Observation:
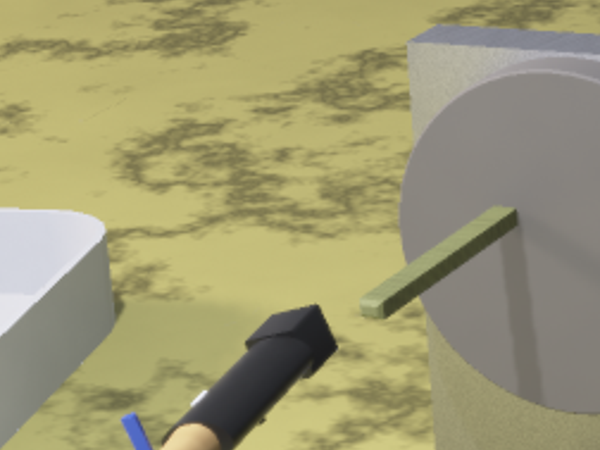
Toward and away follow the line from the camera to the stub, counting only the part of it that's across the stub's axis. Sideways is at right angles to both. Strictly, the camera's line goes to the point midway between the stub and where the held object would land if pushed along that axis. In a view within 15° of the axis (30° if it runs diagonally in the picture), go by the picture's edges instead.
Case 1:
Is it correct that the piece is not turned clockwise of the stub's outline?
Yes
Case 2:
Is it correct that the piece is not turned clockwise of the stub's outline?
Yes
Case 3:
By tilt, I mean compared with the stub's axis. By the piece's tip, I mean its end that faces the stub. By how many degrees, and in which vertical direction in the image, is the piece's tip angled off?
7° up
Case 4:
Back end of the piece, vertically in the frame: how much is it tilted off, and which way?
7°, down
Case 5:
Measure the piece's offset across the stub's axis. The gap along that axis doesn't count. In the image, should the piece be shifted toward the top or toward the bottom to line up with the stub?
Toward the bottom
